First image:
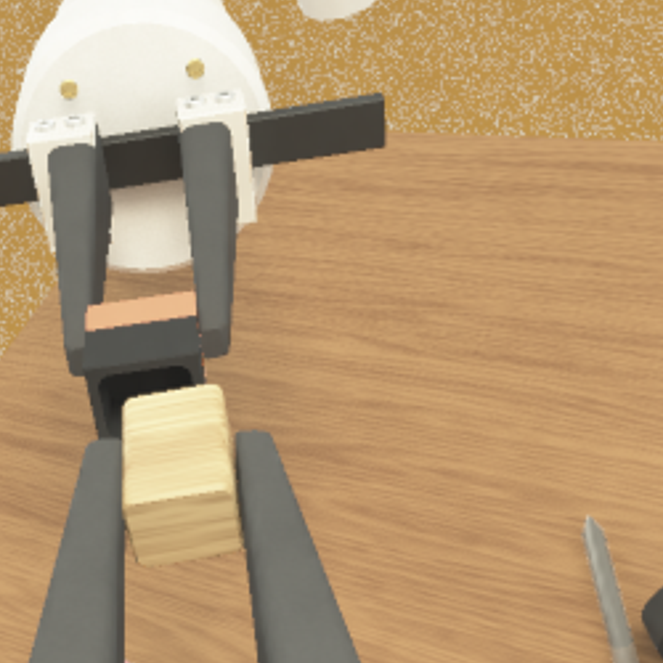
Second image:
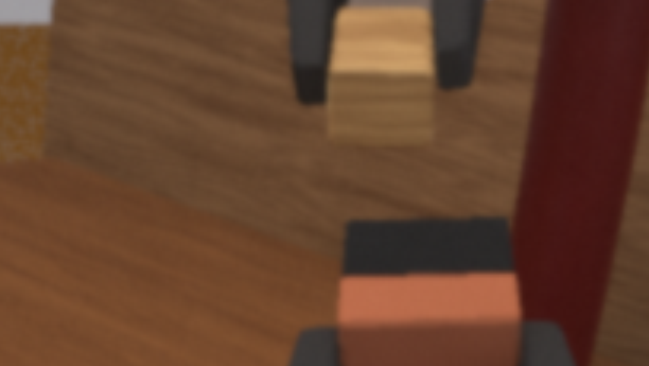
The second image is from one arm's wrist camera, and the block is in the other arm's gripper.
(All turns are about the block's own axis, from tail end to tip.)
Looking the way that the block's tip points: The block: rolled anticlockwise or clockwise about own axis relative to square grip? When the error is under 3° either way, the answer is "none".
anticlockwise
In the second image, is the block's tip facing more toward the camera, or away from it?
toward
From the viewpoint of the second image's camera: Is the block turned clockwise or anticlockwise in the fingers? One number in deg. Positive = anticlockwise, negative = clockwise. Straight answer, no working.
-7.9
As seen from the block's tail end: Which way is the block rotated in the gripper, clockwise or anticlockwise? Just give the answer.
anticlockwise
